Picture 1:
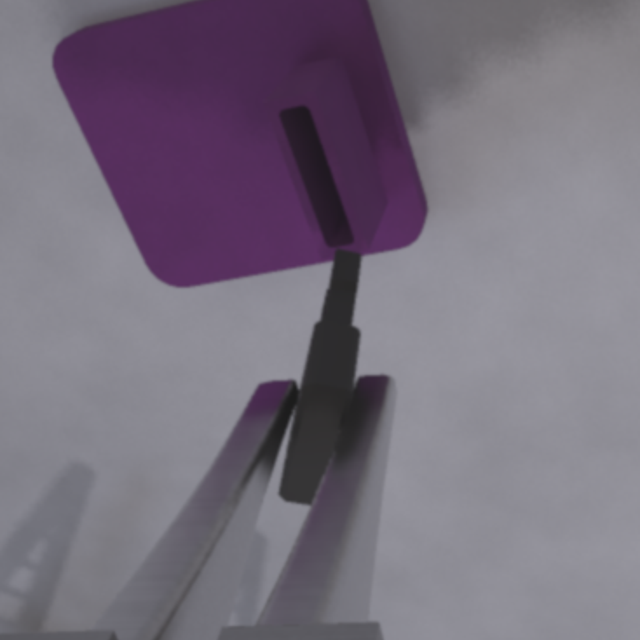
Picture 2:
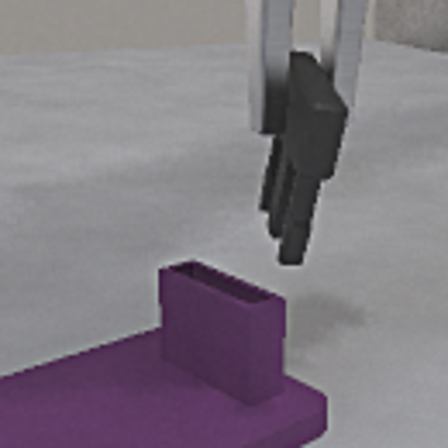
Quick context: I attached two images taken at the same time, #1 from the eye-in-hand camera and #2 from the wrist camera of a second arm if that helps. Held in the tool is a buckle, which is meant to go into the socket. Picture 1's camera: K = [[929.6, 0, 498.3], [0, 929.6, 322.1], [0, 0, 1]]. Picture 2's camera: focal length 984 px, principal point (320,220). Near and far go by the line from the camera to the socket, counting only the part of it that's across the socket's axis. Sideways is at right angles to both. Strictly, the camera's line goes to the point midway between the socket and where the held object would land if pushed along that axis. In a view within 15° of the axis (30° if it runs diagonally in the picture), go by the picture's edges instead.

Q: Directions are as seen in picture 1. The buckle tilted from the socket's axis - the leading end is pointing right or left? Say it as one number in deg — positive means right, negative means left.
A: -10
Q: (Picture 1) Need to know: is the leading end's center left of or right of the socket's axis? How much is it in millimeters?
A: 13.9 mm right
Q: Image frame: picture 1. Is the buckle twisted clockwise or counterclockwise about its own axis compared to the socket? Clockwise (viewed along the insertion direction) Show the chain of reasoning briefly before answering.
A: Across its leading end, its midline runs from (324,297) to (350,302)
Matched to the socket, that would run from (325,302) to (349,297)
So it's rolled about 30° clockwise
Answer: clockwise
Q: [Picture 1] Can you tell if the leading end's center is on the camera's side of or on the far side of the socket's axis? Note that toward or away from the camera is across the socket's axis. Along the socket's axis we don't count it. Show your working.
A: Picture 1: leading end at (337,299), socket at (318,179)
Picture 2: leading end at (279,234), socket at (219,283)
Let g be the gap along the axis, d the offset away from picture 1's camera, and s the offset to the right in picture 1
s ≈ 13.9 mm
In picture 1 it looks 18.5 mm out along the axis: 0.46 g + 0.89 d - 0.07 s = 18.5
In picture 2 it looks 10.6 mm out along the axis: 0.93 g - 0.36 d - 0.02 s = 10.6
Solving: g = 16.8 mm, d = 13.2 mm
Answer: far side
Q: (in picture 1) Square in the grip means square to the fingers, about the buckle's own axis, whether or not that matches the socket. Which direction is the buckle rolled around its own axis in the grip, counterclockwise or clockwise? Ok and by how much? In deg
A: 23° clockwise
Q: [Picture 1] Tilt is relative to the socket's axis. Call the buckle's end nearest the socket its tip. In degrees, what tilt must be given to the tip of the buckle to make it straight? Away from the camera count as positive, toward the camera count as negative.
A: +10°
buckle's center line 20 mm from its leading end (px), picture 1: (325,375)
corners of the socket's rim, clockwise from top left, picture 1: (277,110), (308,104), (356,243), (327,248)
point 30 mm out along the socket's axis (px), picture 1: (278,246)
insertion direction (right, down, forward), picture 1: [0.07, -0.53, 0.85]
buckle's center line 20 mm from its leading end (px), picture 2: (297,153)
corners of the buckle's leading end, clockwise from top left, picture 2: (258,206), (279,208), (302,266), (279,264)
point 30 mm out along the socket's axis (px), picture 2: (219,161)
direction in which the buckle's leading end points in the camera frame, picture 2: [-0.21, 0.88, 0.43]
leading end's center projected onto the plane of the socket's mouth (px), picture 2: (278,304)
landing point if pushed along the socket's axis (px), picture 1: (354,260)
